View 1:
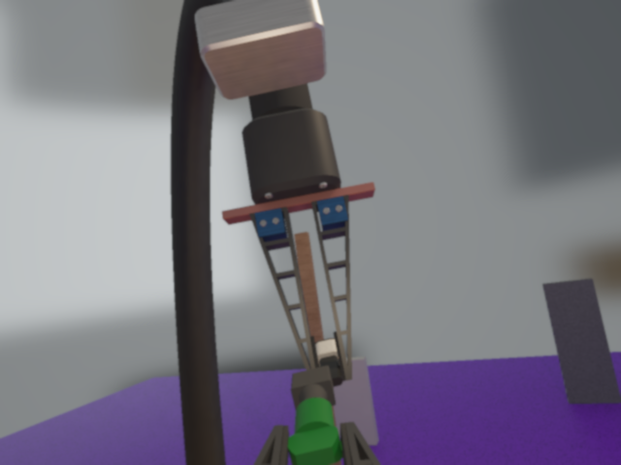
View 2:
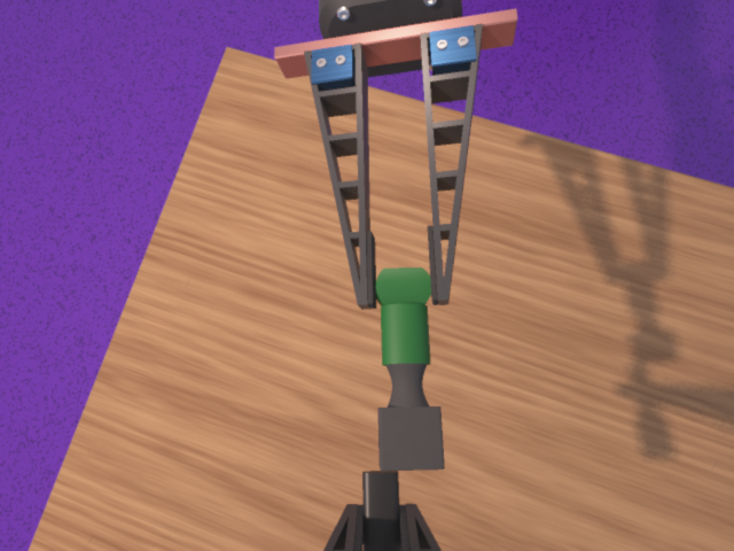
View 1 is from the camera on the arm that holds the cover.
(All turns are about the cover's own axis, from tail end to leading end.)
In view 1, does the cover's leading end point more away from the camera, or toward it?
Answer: Away
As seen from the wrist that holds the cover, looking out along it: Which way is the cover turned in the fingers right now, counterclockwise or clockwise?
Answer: Counterclockwise
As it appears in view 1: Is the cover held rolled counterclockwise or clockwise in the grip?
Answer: Counterclockwise
